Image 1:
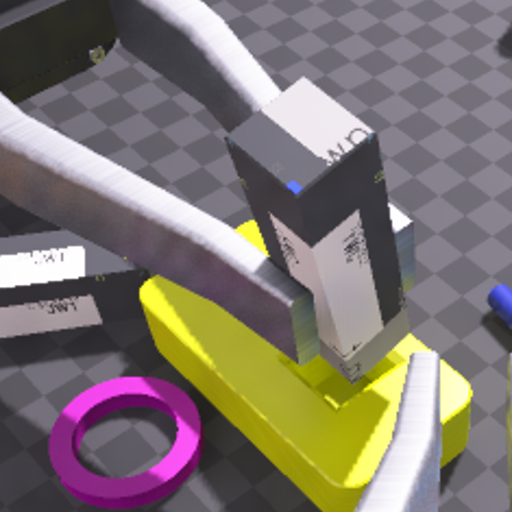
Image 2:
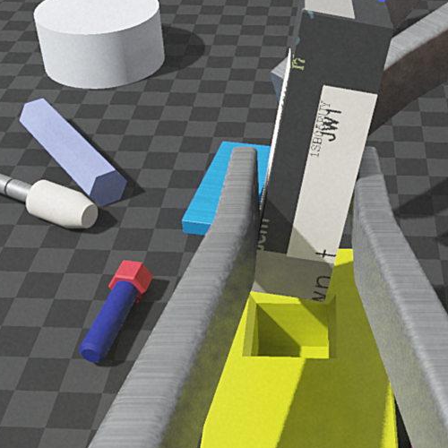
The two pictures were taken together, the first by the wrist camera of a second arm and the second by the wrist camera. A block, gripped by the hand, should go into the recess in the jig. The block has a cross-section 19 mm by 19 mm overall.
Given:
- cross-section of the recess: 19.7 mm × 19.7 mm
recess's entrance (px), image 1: (341, 359)
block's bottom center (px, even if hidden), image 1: (355, 335)
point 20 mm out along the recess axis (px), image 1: (335, 305)
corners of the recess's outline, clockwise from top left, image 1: (285, 357), (345, 317), (396, 360), (336, 403)
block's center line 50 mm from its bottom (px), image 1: (320, 210)
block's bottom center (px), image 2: (287, 274)
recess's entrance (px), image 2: (291, 323)
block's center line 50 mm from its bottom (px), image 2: (325, 99)
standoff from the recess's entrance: 13 mm
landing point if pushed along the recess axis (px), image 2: (287, 310)
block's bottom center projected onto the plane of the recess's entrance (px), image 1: (357, 368)
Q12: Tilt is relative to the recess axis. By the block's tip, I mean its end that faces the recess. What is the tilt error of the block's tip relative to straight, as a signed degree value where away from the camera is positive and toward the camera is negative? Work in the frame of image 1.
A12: +11°
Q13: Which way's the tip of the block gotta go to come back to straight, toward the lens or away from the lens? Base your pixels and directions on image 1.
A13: Toward
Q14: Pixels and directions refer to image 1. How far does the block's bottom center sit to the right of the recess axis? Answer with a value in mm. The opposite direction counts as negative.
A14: 4
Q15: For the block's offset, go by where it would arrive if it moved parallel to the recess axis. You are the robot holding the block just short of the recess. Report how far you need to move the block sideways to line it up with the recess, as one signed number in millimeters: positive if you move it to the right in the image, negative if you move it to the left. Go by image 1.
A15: -4 mm
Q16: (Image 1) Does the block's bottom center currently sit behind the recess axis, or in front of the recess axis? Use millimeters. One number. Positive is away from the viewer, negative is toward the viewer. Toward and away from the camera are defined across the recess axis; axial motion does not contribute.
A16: -3
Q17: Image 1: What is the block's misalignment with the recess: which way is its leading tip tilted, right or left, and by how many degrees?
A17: Right, 5 degrees
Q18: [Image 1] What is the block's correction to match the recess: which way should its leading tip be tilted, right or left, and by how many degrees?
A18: Left, 5 degrees
